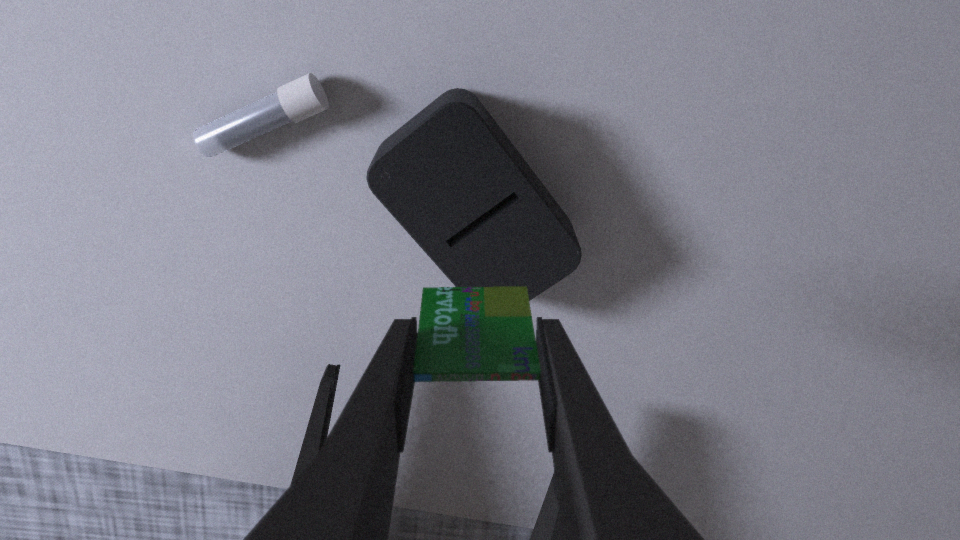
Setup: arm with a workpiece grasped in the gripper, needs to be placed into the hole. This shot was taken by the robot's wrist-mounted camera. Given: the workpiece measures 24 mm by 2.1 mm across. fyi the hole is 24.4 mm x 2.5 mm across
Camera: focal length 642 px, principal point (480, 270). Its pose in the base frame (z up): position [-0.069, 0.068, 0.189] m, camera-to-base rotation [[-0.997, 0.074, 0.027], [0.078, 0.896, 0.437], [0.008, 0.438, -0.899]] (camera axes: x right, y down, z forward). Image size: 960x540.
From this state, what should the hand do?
Swing the workpiece's tail end 3° to the near side, pivoting on its leading end. Twist it 38° counterclockwise, as seen from its tail end. Move the workpiece 2.0 mm right and 2.5 mm to the near side. Then slide it straight in.

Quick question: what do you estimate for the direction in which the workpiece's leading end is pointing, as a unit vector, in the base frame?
[0.01, -0.05, -1.00]

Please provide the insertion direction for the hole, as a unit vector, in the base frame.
[0.00, 0.00, -1.00]

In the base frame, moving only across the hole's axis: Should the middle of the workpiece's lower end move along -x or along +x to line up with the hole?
-x

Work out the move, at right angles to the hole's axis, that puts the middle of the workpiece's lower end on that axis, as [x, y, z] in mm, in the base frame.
[-2.2, -2.4, 0.0]
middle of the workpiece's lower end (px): (474, 290)
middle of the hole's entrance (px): (481, 220)
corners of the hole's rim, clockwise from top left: (445, 241), (514, 191), (519, 198), (450, 247)
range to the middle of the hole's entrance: 18.2 cm
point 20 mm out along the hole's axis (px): (482, 249)
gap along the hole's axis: 37.6 mm
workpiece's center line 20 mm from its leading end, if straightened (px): (475, 336)
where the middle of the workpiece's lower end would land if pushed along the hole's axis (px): (474, 228)
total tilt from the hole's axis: 3°
